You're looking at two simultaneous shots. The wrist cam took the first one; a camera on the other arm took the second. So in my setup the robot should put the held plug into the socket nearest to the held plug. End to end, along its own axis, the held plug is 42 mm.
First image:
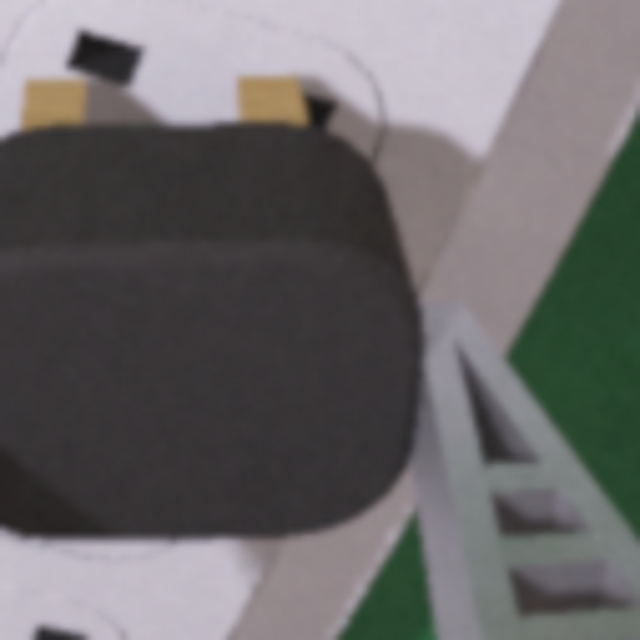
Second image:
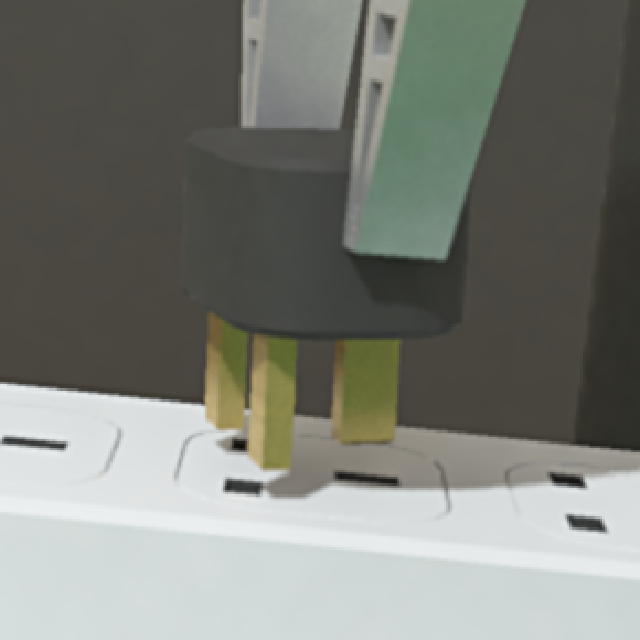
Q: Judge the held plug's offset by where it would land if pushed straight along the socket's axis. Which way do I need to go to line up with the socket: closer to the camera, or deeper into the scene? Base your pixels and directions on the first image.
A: Deeper into the scene.
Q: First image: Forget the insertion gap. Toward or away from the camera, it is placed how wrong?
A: Too much toward the camera
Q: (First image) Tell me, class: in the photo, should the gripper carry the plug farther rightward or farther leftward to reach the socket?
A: It should carry it farther rightward.
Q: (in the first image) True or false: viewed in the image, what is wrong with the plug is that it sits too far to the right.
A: False
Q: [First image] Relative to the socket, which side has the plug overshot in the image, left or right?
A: Left
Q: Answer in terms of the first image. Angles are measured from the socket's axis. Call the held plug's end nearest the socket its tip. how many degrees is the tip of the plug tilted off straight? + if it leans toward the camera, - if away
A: -3°
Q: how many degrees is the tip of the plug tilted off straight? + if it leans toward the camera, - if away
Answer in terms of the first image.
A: -3°
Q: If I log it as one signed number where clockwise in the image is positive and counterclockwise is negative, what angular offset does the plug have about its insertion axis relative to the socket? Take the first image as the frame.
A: -18°
